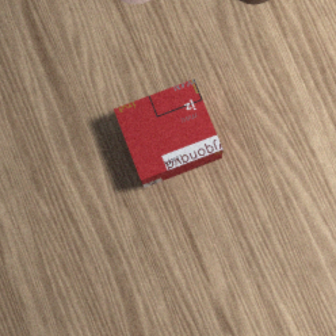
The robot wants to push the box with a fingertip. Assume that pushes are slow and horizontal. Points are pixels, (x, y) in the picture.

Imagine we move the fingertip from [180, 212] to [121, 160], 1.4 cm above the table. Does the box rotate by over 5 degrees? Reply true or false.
true
